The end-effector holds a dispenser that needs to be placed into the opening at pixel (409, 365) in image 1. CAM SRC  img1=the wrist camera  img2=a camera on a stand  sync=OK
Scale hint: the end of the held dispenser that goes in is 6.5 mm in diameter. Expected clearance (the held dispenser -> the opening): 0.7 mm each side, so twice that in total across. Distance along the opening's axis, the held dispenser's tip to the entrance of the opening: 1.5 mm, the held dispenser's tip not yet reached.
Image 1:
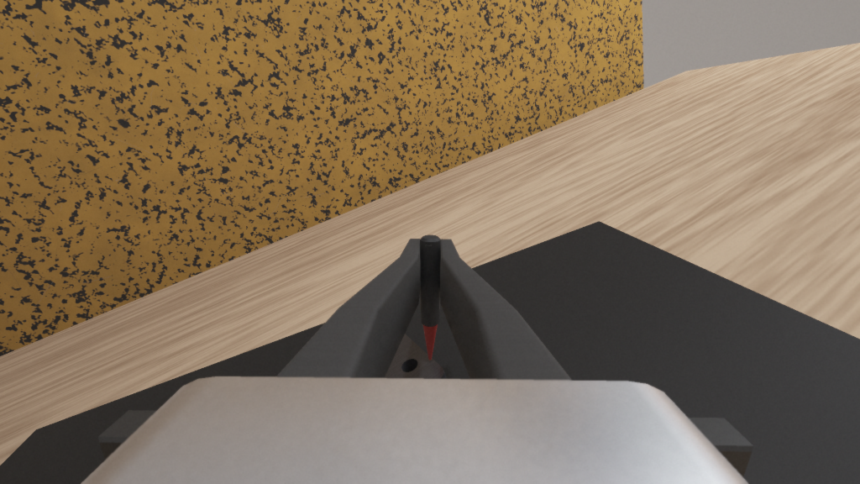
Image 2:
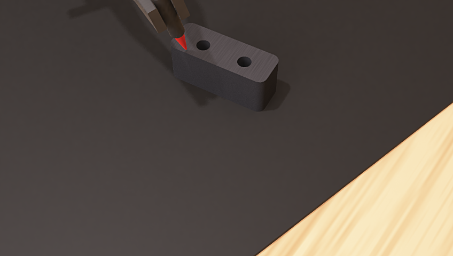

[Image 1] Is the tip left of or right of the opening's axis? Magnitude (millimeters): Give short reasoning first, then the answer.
Tip at (430, 359), opening at (409, 365)
Gap along the axis ≈ 1.5 mm
Pushed straight in, it lands at (431, 361)
Its miss has a component of 21.3 px right
Scale that way ≈ 2.25 px/mm
Offset = 21.3 / 2.25 = 9.5 mm
Final answer: Right, 9.5 mm
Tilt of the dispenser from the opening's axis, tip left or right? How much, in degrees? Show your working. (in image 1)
Tip at (430, 359)
50 mm back along its center line: (430, 252)
If it were straight, that would be at (394, 264)
The difference has a component of 39.1 px right
At about 2.52 px/mm, that's 39.1 / 2.52 = 15.5 mm
Its upper end leans asin(15.5 / 50) = 18° that way, so its tip points left
Final answer: Left, 18 degrees
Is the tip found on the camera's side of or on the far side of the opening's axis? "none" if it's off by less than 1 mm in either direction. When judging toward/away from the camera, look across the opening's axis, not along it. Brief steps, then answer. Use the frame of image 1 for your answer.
Image 1: tip at (430, 359), opening at (409, 365)
Image 2: tip at (185, 48), opening at (203, 45)
Let g be the gap along the axis, d the offset away from image 1's camera, and s the offset to the right in image 1
s ≈ 9.5 mm
In image 1 it looks -1.5 mm out along the axis: 0.75 g + 0.66 d - 0.03 s = -1.5
In image 2 it looks -1.5 mm out along the axis: 0.69 g - 0.54 d - 0.48 s = -1.5
Solving: g = 1.6 mm, d = -3.6 mm
Final answer: Camera's side
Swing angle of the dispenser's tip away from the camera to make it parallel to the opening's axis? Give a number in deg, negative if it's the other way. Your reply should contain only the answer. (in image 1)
+4
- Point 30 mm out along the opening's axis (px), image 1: (387, 313)
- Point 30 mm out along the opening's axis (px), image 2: (201, 4)
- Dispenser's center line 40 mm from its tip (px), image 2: (166, 10)
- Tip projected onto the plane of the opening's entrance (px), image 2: (186, 50)
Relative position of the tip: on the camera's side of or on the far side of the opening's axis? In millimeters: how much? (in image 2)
Camera's side, 3.4 mm
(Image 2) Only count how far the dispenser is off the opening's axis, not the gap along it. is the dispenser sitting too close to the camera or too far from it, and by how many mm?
too close to the camera, 3.4 mm
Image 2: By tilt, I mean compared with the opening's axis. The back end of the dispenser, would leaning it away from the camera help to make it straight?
Yes
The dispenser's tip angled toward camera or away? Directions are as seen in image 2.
away
